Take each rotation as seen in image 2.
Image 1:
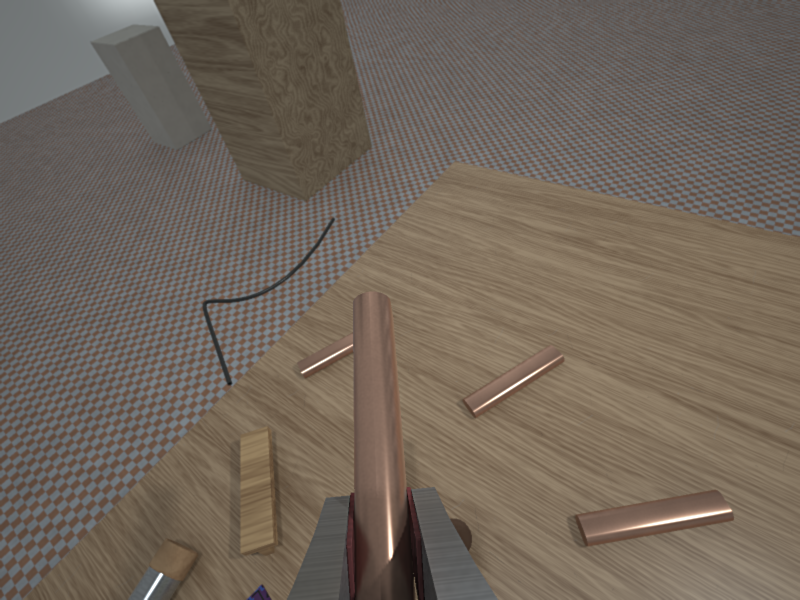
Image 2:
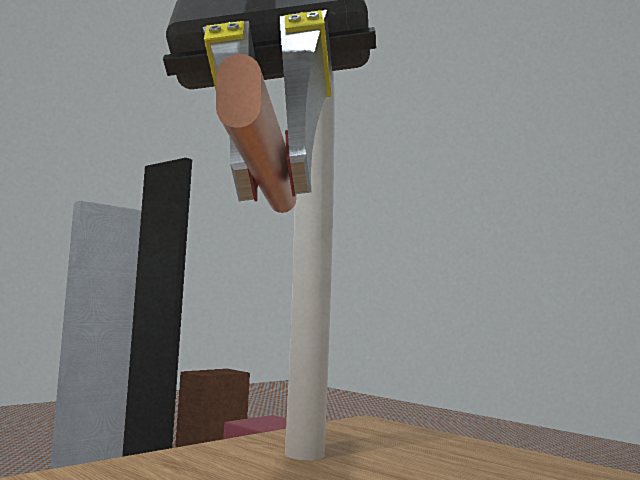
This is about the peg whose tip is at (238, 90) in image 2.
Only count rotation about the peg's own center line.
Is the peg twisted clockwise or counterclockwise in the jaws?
Clockwise
